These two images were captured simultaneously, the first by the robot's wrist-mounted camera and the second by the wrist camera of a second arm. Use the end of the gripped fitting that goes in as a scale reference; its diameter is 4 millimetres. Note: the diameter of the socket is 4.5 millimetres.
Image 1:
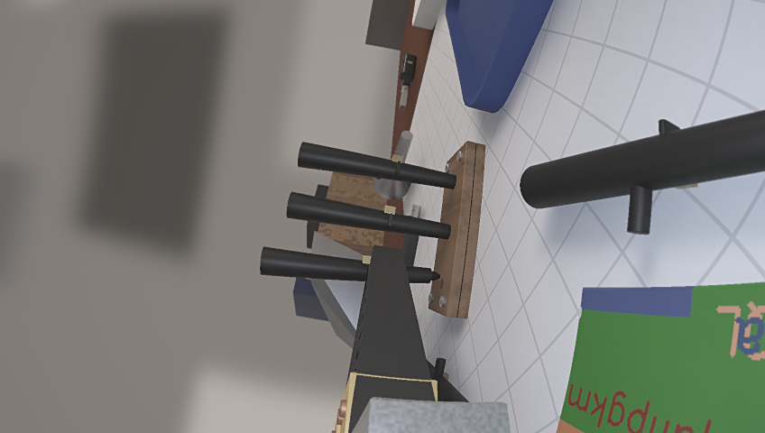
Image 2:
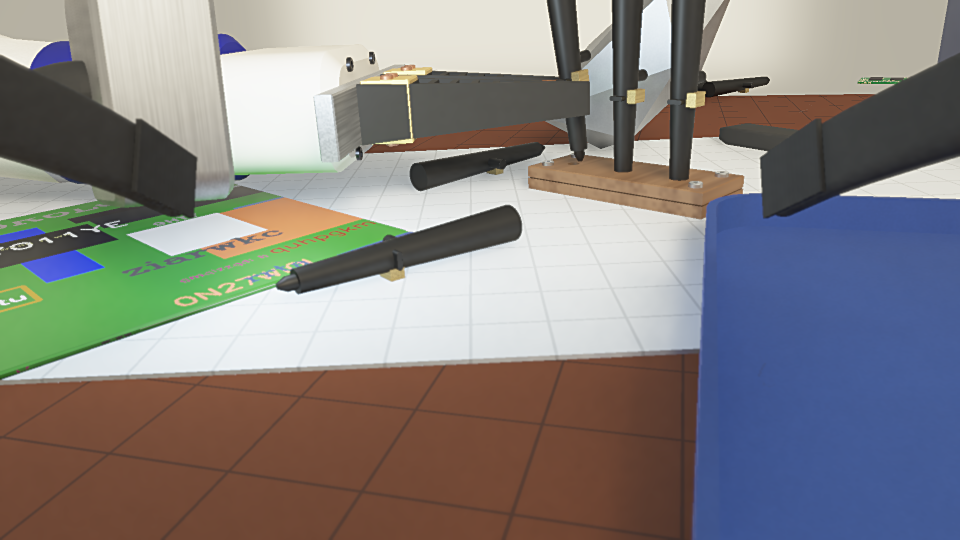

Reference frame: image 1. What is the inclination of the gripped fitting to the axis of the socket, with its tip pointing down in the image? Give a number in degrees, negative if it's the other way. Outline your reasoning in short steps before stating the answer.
Tip at (439, 276)
50 mm back along its center line: (319, 266)
If it were straight, that would be at (320, 257)
The difference has a component of 9.0 px down in the image
At about 2.5 px/mm, that's 9.0 / 2.5 = 3.6 mm
Its tail end leans asin(3.6 / 50) = 4° that way, so its tip points up in the image
Final answer: -4
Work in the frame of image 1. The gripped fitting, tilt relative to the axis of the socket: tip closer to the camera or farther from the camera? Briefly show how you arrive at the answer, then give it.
If it were straight, the gripped fitting would be seen about 74° from end-on
It's seen about 68° from end-on
Its tail end leans 74 - 68 = 6° closer to the camera, so its tip points farther from the camera
Final answer: farther
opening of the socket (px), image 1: (441, 283)
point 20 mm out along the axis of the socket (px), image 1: (395, 277)
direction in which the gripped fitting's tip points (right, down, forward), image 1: [0.97, 0.11, 0.20]
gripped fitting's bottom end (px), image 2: (580, 161)
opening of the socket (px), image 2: (573, 163)
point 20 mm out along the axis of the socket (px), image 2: (573, 111)
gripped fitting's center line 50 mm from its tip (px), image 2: (564, 24)
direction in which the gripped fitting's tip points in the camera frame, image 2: [0.17, 0.92, 0.36]
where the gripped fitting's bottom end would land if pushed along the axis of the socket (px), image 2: (580, 164)
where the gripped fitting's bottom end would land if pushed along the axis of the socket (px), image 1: (442, 276)
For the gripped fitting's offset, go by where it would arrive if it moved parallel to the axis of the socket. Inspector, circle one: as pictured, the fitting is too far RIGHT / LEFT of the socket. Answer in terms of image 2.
Right
